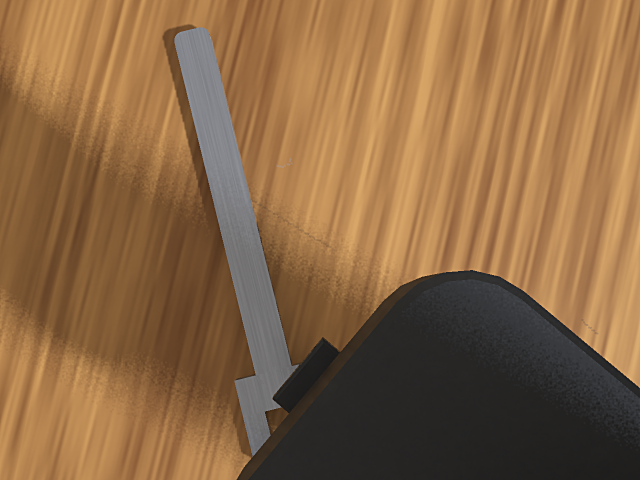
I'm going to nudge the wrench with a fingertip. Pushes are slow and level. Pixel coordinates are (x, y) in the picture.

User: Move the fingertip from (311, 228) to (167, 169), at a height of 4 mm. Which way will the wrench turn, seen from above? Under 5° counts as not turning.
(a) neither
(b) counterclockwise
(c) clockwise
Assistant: b
